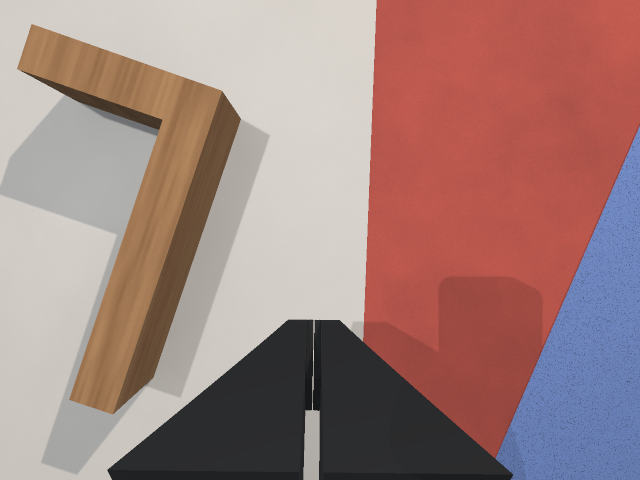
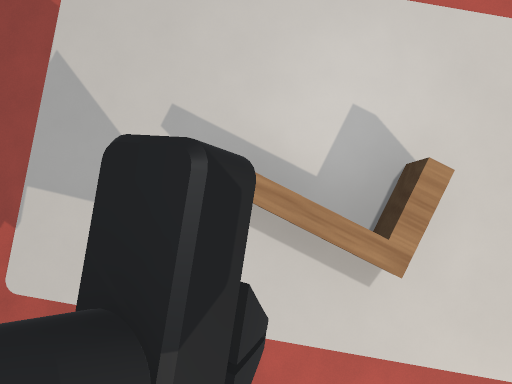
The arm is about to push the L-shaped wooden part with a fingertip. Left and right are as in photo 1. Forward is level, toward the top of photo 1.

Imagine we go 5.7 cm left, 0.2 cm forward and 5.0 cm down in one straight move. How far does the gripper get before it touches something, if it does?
About 5.9 cm
